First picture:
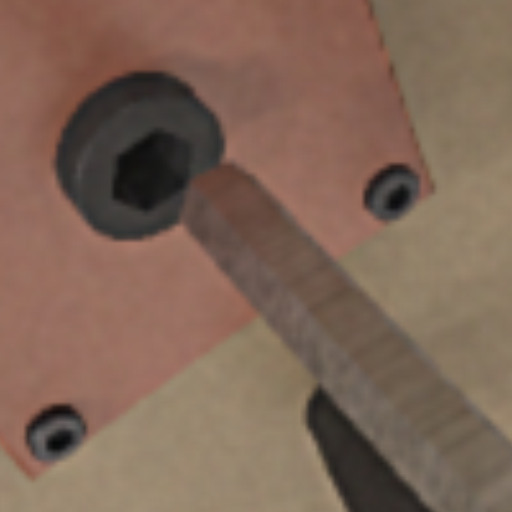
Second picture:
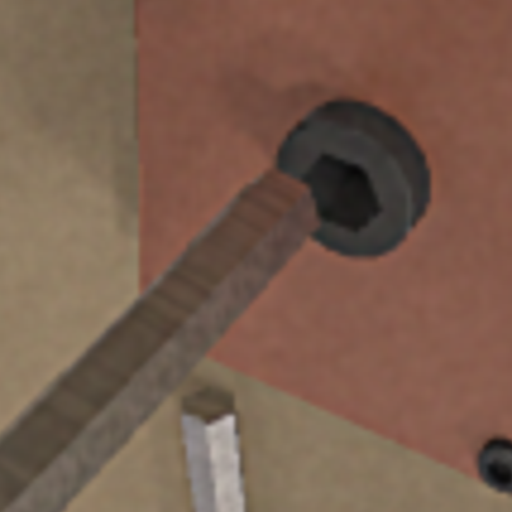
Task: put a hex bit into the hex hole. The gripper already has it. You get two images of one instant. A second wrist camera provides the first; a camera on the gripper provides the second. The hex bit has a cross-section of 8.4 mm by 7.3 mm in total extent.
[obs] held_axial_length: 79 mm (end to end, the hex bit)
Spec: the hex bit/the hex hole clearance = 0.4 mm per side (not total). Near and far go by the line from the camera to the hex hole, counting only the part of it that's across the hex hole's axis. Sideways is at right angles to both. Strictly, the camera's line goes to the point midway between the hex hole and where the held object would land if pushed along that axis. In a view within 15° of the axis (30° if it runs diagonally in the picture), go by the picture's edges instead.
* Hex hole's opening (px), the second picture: [340, 193]
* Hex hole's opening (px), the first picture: [152, 171]
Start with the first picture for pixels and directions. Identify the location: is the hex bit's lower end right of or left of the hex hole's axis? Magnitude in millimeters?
Right, 3 mm
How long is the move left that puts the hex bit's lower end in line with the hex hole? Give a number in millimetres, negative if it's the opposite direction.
3
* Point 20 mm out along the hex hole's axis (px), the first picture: [256, 290]
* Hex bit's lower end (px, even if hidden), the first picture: [216, 197]
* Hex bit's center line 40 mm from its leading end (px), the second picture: [42, 459]
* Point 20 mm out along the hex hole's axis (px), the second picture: [242, 305]
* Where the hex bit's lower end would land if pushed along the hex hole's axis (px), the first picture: [185, 163]
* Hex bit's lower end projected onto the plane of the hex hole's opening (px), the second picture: [314, 170]
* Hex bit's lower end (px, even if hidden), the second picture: [285, 202]
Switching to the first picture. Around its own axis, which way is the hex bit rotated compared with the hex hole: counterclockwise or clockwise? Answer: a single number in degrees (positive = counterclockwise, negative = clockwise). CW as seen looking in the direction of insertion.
-10
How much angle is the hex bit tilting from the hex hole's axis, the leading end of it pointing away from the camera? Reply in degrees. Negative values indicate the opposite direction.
0
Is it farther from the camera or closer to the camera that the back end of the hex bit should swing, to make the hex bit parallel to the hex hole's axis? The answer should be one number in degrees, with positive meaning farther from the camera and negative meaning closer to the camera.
0
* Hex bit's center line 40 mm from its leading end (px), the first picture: [470, 473]
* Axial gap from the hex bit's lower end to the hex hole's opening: 6 mm
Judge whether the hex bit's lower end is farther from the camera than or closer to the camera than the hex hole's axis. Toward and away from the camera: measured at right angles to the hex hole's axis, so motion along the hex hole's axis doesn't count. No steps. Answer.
Farther
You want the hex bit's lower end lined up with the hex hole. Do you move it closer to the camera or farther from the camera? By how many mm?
Closer, 2 mm
